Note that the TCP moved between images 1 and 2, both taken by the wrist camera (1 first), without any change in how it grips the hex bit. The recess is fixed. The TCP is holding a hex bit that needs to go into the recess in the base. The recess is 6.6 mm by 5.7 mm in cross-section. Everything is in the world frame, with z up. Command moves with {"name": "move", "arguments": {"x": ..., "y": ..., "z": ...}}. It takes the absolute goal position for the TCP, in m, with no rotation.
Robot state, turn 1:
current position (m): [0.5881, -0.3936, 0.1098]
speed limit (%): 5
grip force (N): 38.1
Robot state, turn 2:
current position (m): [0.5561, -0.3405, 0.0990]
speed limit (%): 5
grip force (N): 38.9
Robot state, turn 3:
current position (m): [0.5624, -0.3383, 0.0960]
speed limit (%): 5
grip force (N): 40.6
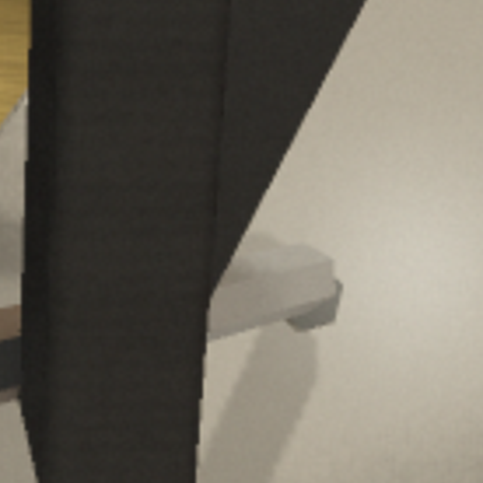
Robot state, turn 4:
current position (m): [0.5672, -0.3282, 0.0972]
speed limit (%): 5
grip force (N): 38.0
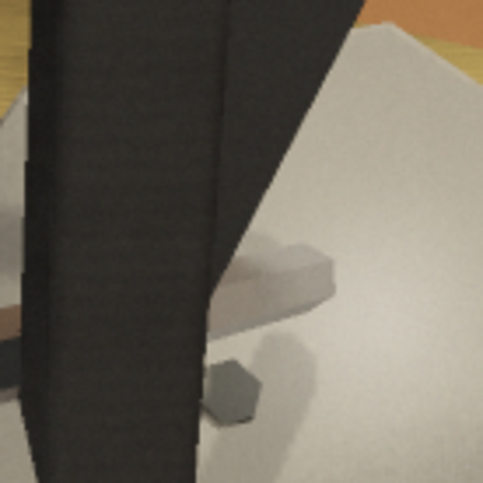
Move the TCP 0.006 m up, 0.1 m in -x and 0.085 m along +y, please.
{"name": "move", "arguments": {"x": 0.4672, "y": -0.2432, "z": 0.1032}}
